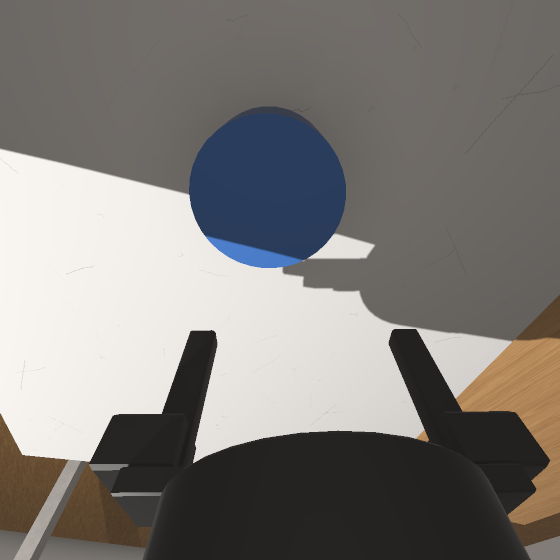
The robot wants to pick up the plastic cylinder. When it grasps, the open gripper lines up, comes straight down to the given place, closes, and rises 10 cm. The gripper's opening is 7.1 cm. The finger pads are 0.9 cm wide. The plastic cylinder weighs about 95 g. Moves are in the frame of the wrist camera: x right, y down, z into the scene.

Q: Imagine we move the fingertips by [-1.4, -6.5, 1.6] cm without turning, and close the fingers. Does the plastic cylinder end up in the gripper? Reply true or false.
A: true
